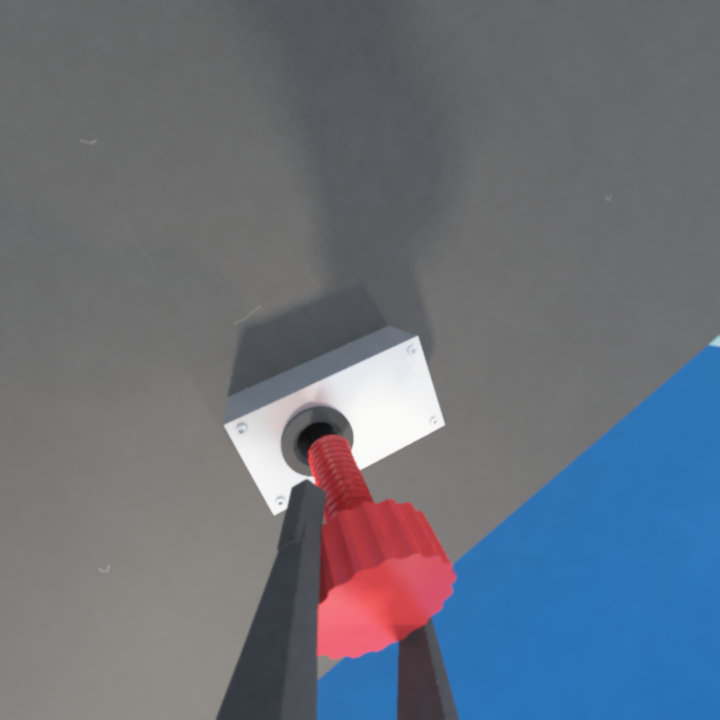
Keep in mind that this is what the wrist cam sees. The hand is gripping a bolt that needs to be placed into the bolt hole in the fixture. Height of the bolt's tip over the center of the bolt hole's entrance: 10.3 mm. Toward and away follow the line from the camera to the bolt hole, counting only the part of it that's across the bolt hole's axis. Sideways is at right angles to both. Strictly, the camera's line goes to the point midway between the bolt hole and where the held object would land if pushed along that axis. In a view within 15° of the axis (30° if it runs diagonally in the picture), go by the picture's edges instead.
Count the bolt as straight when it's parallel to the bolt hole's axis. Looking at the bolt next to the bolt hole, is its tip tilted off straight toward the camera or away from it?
Its tip is tilted off toward the camera.
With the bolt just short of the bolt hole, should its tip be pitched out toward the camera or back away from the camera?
Back away from the camera
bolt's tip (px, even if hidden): [328, 450]
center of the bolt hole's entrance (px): [319, 443]
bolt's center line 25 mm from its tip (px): [343, 492]
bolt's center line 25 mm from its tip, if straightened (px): [343, 480]
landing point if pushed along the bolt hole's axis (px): [323, 440]
